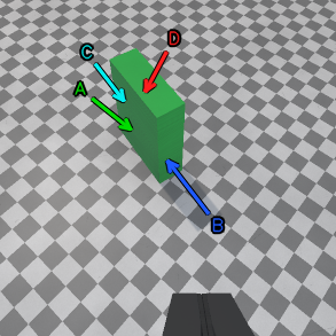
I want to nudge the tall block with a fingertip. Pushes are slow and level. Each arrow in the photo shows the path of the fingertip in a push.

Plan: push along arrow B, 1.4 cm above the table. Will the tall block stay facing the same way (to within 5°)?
Yes

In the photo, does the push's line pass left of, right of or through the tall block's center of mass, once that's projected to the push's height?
Through it

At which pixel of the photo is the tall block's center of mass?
(148, 119)

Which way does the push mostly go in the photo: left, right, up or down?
up

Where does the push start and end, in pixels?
From (208, 213) to (168, 161)
